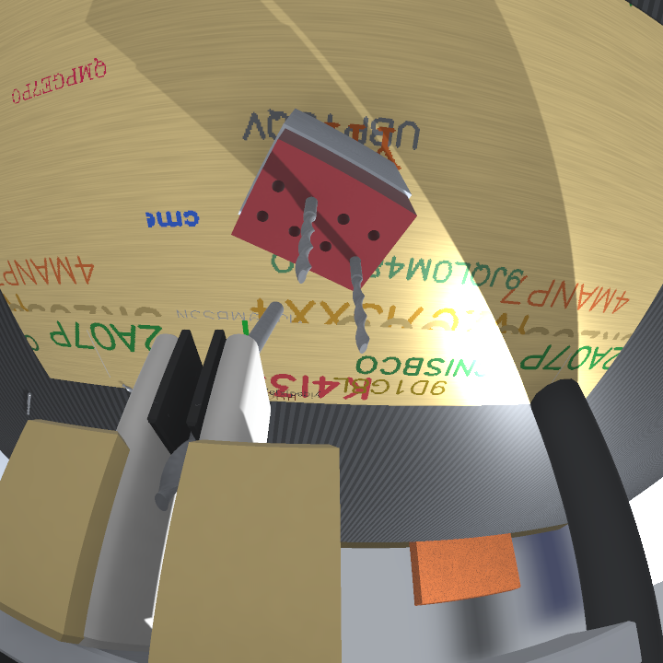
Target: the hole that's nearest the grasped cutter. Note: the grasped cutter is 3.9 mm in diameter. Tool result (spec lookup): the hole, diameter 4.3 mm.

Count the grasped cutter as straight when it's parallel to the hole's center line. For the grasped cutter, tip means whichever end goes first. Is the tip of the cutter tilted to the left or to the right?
The tip is tilted to the right.

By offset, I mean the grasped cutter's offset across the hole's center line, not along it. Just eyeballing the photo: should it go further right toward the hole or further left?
It should go further right.

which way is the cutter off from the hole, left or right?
left

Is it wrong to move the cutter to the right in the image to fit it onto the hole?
No

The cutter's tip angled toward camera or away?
away

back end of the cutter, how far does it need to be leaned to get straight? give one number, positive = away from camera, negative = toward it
+14.5°

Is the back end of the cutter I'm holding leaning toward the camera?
Yes.
